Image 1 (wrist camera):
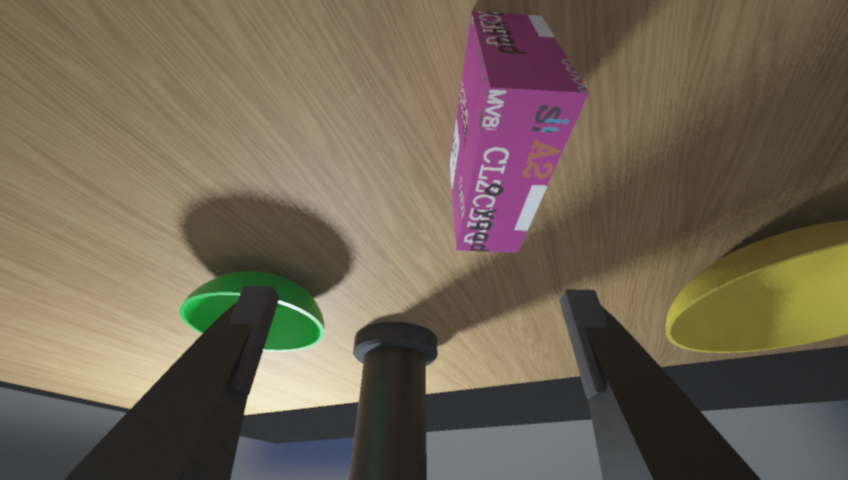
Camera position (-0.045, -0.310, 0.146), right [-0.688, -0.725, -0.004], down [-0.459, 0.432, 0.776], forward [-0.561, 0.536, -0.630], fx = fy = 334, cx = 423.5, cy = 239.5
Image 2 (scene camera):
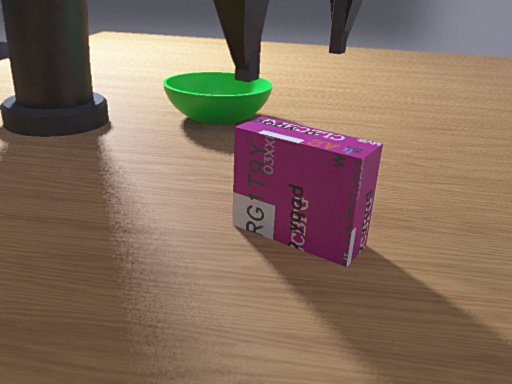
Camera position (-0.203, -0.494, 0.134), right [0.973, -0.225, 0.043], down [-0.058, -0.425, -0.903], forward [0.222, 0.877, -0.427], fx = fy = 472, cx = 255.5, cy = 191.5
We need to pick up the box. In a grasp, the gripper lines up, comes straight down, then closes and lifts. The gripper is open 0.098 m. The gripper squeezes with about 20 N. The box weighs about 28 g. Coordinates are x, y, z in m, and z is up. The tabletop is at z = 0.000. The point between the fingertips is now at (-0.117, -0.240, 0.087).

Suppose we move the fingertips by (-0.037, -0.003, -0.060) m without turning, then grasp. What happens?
The fingers miss it, and close on air.

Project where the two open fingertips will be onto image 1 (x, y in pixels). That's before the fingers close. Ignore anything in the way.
(380, 214) and (570, 217)

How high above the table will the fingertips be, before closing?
0.028 m

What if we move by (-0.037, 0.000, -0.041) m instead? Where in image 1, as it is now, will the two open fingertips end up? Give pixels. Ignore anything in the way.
(372, 245) and (574, 248)

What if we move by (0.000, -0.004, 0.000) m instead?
(283, 287) and (573, 290)

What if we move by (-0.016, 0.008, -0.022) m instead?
(318, 266) and (548, 268)

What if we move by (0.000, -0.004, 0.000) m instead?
(283, 287) and (573, 290)

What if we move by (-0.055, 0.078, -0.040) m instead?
(316, 310) and (470, 312)

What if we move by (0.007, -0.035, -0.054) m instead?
(344, 126) and (603, 130)

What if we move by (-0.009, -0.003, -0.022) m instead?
(317, 248) and (564, 251)

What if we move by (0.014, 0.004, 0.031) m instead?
(188, 376) and (553, 379)
